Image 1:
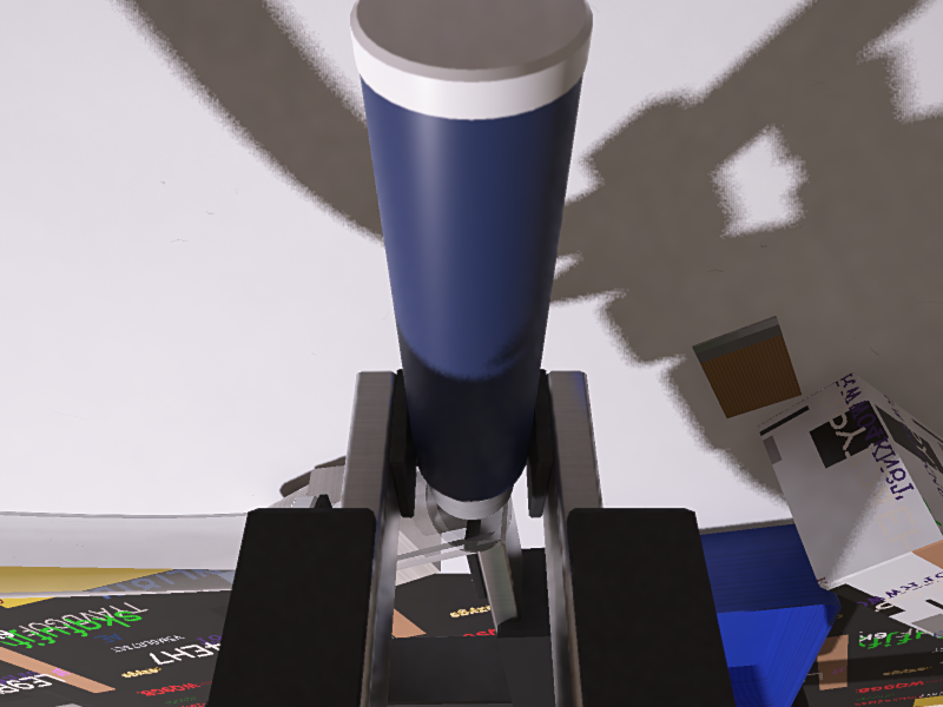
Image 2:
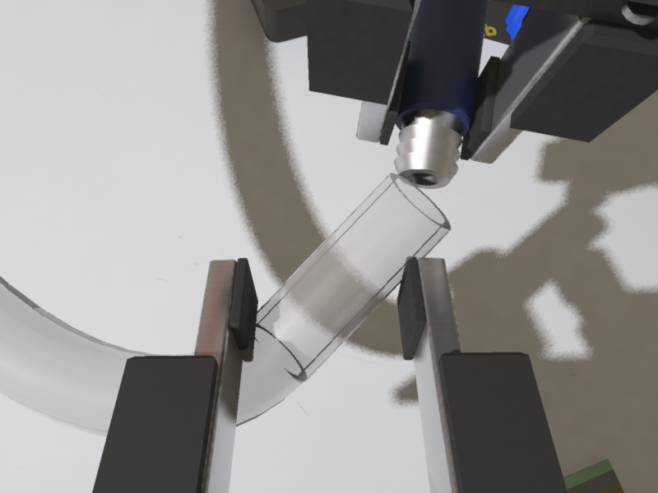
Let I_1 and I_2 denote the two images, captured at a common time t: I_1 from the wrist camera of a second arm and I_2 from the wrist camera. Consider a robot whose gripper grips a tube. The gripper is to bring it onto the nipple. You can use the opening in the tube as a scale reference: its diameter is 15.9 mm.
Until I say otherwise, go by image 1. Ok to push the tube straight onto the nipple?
Not yet. Swing the tube's rear end 33 degrees right and 12 degrees toward the camera, pivoting on its leading end. Then slide it straight on.
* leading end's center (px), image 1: (471,498)
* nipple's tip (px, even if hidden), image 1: (471,487)
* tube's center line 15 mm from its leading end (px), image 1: (432,511)
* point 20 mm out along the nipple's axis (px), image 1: (471,528)
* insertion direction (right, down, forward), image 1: [0.00, -0.59, -0.81]
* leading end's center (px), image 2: (419,201)
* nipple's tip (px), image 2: (423,179)
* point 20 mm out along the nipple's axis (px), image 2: (411,259)
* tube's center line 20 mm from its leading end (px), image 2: (361,262)
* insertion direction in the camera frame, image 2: [0.19, -0.96, 0.21]
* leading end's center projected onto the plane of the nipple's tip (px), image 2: (423,179)
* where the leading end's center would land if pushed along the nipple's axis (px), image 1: (471,486)
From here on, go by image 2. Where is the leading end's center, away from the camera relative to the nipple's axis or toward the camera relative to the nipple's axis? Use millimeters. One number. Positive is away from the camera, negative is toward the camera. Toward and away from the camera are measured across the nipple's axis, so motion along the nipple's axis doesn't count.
0.2
